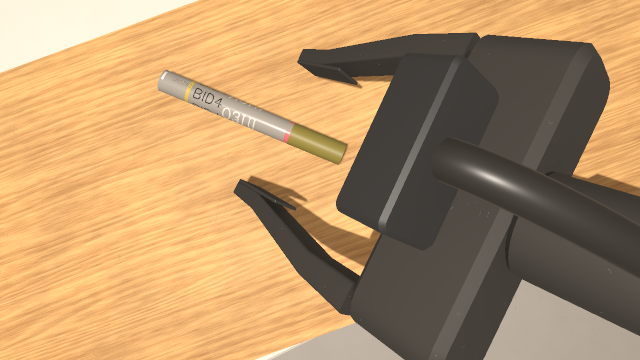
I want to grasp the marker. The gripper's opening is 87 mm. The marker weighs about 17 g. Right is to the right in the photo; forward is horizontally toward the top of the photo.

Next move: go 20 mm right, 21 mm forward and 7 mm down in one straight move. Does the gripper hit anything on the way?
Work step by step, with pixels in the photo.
Path of the gripper's tip: [278, 126] to [307, 98]
Height above the table: 23 mm to 15 mm
Nothing is in the way.
Answer: No
